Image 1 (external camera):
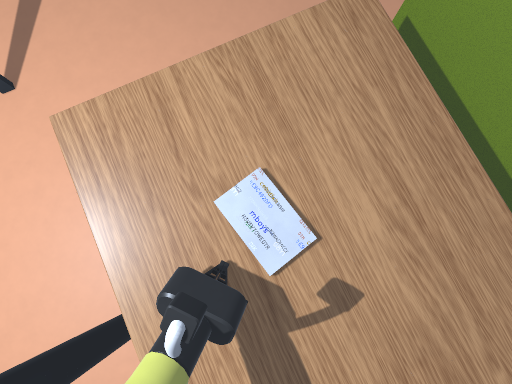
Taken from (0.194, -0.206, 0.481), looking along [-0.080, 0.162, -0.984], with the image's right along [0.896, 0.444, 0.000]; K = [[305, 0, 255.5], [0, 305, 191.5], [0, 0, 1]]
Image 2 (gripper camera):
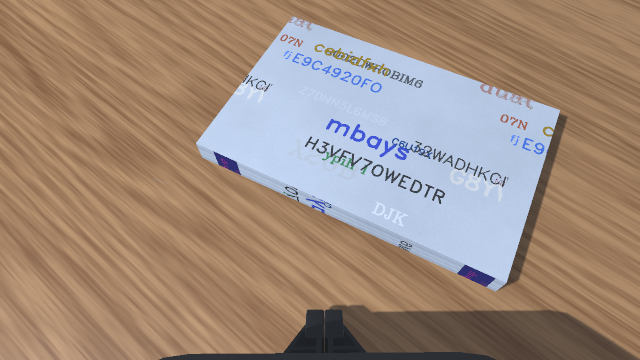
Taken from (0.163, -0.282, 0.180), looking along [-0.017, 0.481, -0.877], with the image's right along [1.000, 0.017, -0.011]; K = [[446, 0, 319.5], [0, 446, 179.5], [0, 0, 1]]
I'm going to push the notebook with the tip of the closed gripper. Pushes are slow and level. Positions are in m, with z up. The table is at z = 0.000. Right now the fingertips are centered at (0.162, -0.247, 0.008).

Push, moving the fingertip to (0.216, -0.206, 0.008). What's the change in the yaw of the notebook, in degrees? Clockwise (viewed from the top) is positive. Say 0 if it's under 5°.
-15
